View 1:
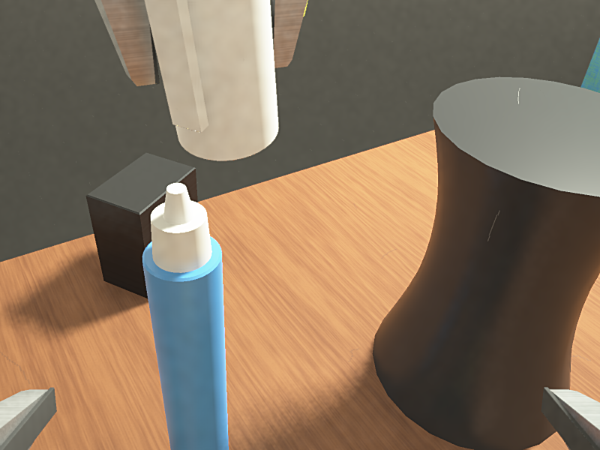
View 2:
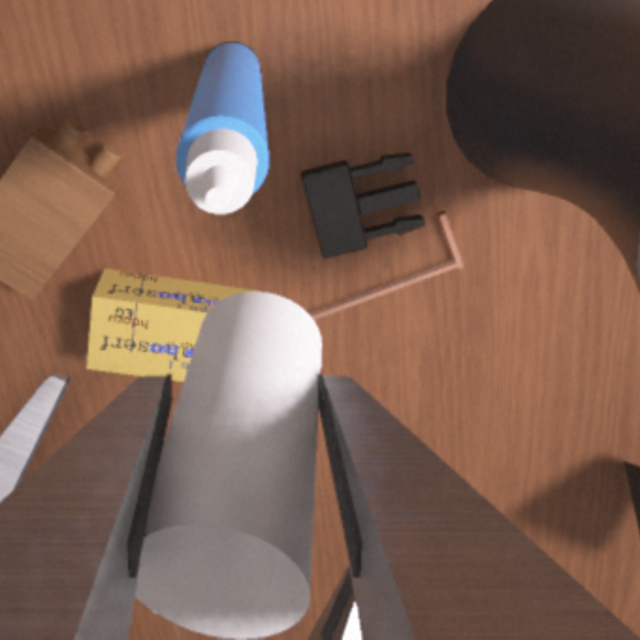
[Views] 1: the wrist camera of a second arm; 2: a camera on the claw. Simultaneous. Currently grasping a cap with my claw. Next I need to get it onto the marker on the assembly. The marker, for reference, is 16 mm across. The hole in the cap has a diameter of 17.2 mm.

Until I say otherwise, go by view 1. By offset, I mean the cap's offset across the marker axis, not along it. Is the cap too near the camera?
Yes
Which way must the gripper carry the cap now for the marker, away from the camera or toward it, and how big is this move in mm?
Away from the camera, 13.7 mm.
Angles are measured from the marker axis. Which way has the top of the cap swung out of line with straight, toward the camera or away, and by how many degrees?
Toward the camera, 7°
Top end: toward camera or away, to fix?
away
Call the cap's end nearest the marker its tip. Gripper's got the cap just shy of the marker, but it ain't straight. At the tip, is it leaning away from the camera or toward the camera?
Away
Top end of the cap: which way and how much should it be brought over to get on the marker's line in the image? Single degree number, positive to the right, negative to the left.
6°
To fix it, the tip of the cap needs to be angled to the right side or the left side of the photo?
It needs to be angled to the left side.
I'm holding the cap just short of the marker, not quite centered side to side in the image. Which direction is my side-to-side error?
Rightward.
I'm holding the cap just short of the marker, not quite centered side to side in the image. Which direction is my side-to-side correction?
Leftward.
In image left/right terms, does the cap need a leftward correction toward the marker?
Yes
